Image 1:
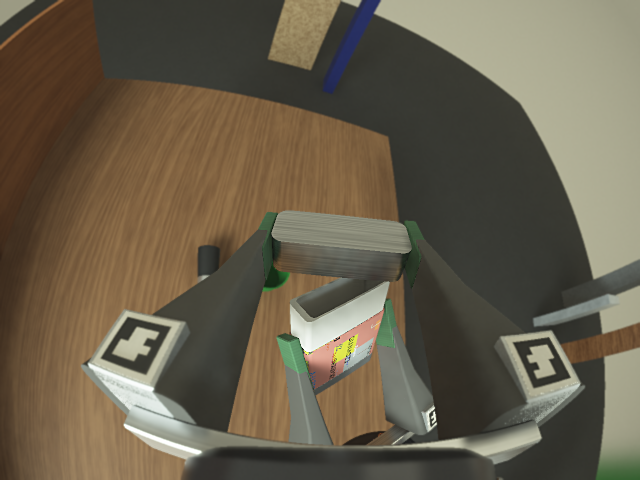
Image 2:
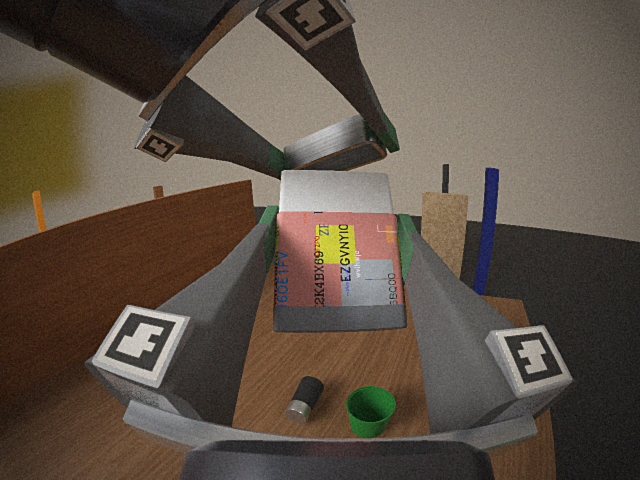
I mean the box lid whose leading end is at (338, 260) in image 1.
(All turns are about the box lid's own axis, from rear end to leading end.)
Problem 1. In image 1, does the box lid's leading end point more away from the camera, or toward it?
away
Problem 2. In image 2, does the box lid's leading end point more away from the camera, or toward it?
toward
